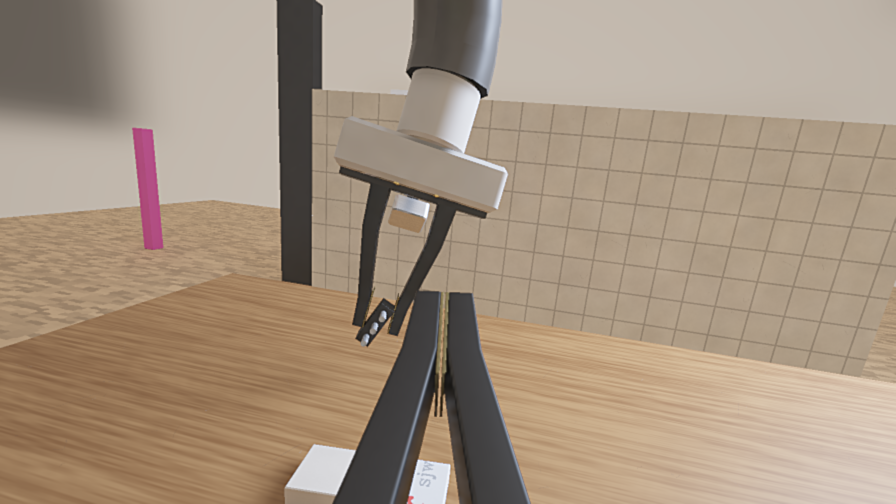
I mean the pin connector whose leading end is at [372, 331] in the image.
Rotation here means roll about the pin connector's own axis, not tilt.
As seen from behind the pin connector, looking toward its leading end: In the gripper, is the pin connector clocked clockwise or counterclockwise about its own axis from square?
Counterclockwise
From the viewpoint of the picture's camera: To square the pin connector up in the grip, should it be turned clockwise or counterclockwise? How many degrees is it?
Counterclockwise, 21°
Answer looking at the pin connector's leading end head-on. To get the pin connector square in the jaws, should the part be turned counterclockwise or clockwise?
Counterclockwise
